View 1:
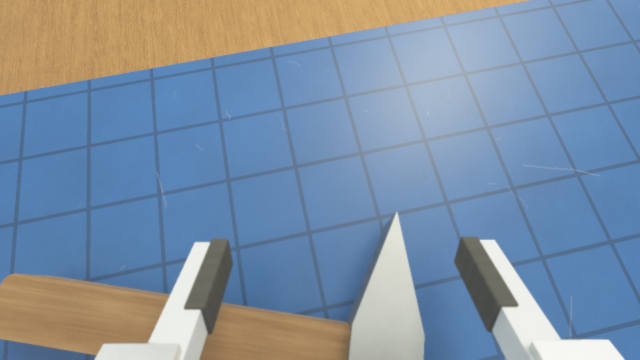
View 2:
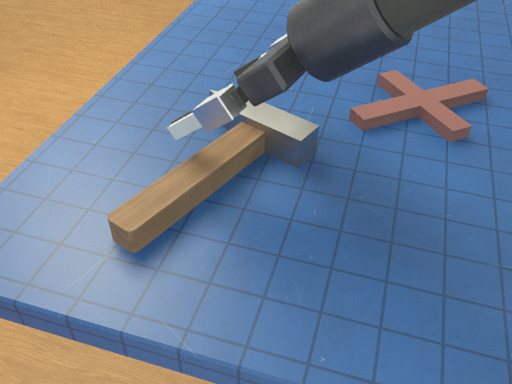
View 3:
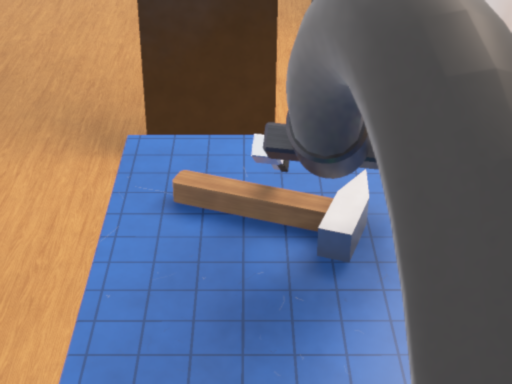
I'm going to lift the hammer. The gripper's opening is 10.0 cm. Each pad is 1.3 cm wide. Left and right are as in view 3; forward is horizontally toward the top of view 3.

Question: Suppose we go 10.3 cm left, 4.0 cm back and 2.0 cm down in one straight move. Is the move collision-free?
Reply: No.
